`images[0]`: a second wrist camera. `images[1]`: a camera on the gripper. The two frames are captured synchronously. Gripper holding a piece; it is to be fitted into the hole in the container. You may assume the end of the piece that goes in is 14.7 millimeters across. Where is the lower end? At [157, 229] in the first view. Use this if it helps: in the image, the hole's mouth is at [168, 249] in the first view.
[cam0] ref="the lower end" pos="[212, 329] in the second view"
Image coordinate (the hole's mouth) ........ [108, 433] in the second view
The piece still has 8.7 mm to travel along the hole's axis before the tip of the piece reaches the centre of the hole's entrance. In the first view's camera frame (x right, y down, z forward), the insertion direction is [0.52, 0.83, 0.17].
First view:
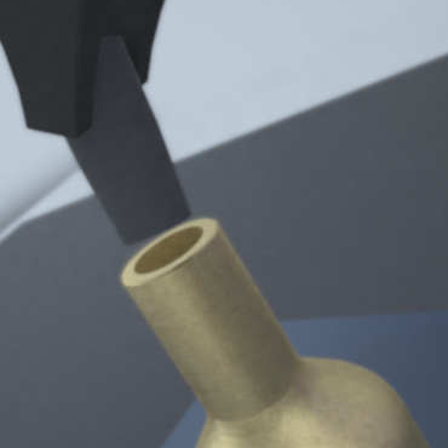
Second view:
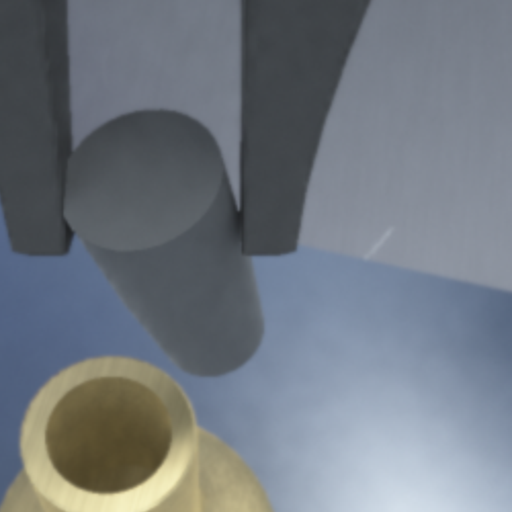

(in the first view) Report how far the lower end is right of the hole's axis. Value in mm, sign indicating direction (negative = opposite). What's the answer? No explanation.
0.3
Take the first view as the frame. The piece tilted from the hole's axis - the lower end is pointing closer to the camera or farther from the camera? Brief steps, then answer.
If it were straight, the piece would be seen about 74° from end-on
It's seen about 84° from end-on
Its rear end leans 84 - 74 = 10° farther from the camera, so its lower end points closer to the camera
So: Closer
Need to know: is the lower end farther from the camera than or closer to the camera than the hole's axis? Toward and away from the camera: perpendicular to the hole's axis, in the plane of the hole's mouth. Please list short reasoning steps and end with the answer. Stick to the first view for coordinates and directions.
The first view: lower end at [157, 229], hole at [168, 249]
The second view: lower end at [212, 329], hole at [108, 433]
Let g be the gap along the axis, d the offset away from the first view's camera, and s the offset to the right in the first view
s ≈ 0.3 mm
In the first view it looks 3.5 mm out along the axis: 0.95 g + 0.3 d = 3.5
In the second view it looks 14.4 mm across the axis (right is positive): -0.93 d - 0.38 s = 14.4
Solving: g = 8.6 mm, d = -15.6 mm
So: Closer
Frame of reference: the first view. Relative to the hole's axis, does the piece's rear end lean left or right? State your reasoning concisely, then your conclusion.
Lower end at [157, 229]
20 mm back along its center line: [105, 117]
If it were straight, that would be at [92, 125]
The difference has a component of 15.9 px right
At about 6.27 px/mm, that's 15.9 / 6.27 = 2.5 mm
Its rear end leans asin(2.5 / 20) = 7° that way, so its lower end points left
So: Right
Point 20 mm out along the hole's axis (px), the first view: [112, 160]
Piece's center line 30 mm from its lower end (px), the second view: [142, 182]
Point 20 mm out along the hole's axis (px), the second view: [92, 360]
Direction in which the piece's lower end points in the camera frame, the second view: [0.22, 0.44, 0.87]
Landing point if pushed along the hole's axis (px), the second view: [212, 362]
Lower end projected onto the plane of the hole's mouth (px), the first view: [185, 273]
